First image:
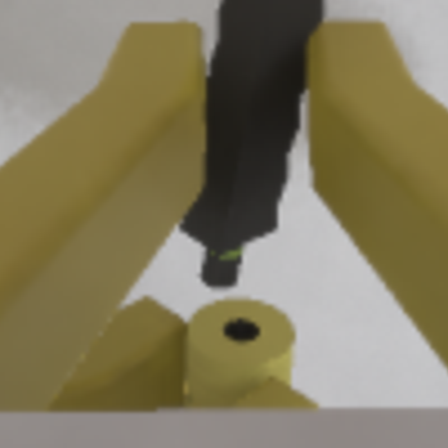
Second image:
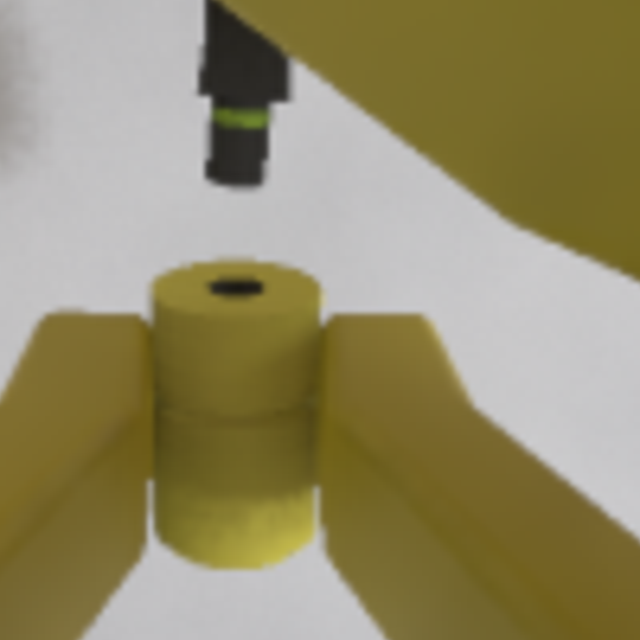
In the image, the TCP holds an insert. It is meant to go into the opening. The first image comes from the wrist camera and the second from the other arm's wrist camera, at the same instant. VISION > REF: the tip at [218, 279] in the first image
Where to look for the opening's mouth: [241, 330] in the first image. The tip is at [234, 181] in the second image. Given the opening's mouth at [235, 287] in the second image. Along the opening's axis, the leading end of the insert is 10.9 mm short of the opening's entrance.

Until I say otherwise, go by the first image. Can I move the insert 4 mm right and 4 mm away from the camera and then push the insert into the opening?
No. Tilt the insert's tail end 6° left, pivoting on its tip. Then make that move, and guide it straight in.
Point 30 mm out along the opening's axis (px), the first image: [255, 138]
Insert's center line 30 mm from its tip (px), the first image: [259, 74]
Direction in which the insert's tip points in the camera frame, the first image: [-0.18, 0.89, 0.41]
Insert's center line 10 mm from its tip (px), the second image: [245, 59]
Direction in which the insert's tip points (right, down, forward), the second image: [-0.08, 0.96, 0.27]
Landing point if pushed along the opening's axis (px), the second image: [234, 308]
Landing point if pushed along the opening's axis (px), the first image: [214, 346]
